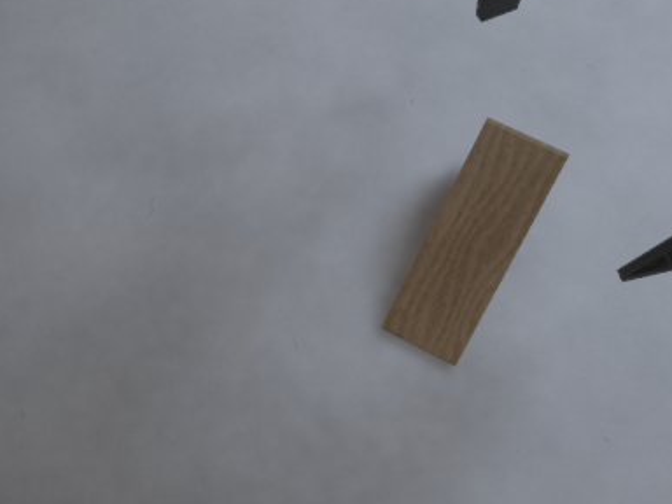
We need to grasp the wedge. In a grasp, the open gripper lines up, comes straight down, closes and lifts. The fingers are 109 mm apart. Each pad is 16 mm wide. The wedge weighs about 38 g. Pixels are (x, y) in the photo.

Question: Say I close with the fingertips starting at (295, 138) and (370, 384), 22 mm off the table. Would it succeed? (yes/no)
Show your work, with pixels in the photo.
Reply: Way in: clear.
Between the pads: nothing. They close 42 mm to the side of it.
Answer: no
